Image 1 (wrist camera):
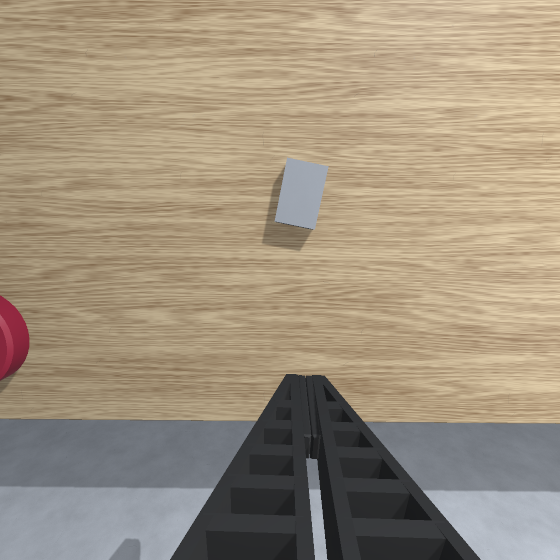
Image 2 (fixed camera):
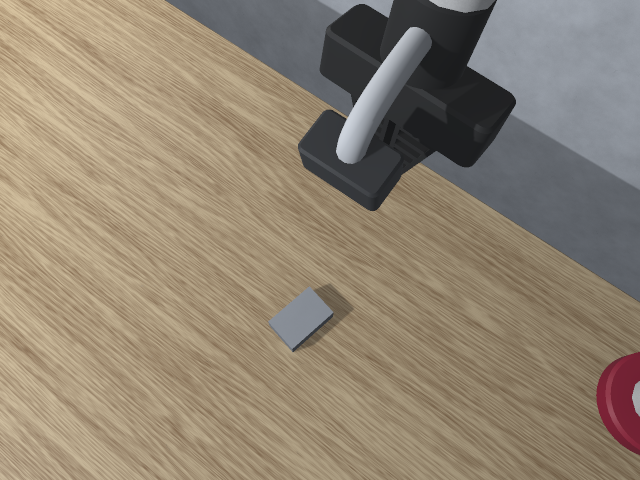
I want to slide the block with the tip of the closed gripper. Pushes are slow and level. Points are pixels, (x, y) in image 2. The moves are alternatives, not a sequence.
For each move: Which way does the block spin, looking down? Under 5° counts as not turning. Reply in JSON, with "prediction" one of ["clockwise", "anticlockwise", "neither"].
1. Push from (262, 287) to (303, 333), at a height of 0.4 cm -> {"prediction": "anticlockwise"}
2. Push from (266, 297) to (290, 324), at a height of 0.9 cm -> {"prediction": "anticlockwise"}
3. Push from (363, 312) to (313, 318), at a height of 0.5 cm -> {"prediction": "neither"}
